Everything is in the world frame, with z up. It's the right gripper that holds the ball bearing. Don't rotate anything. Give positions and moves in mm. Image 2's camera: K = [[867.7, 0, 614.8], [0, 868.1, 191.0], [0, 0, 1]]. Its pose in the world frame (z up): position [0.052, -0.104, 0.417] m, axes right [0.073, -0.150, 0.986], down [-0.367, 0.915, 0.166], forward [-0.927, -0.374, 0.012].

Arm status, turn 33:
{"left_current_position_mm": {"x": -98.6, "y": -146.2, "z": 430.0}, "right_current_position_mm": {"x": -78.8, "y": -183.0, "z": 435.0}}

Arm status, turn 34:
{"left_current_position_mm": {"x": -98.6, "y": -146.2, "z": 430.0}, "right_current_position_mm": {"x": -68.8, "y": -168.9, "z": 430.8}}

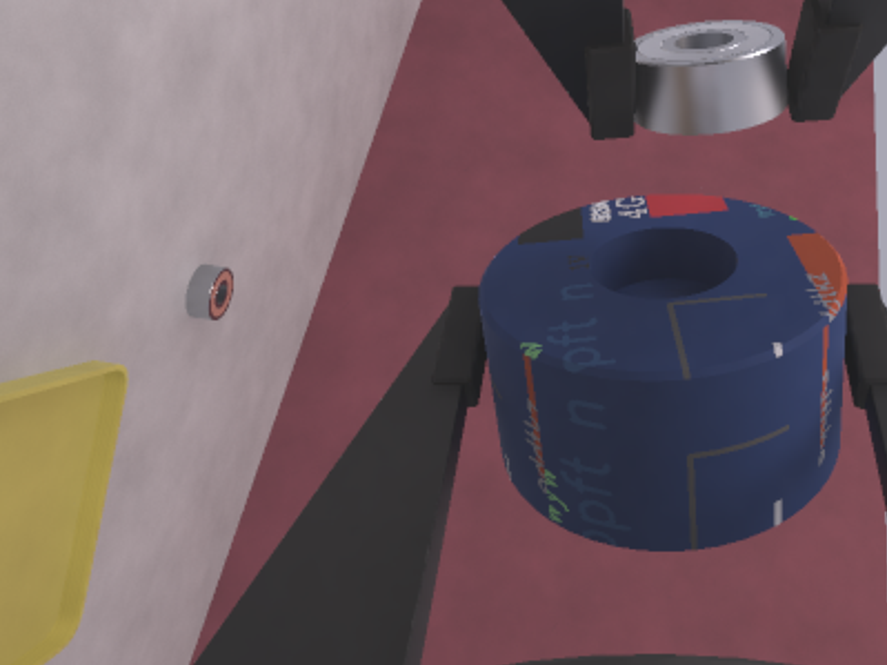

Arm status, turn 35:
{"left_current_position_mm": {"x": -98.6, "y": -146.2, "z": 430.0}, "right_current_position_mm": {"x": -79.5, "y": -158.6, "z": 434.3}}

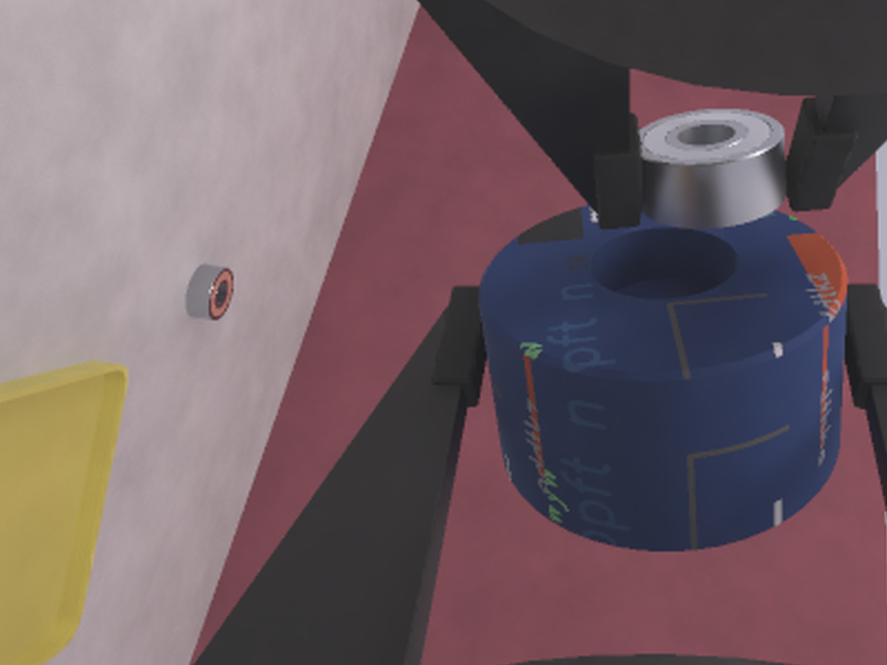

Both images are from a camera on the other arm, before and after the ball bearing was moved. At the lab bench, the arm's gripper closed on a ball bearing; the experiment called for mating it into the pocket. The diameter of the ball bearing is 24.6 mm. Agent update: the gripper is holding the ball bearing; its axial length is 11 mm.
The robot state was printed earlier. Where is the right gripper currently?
{"x": -79.5, "y": -158.6, "z": 434.3}
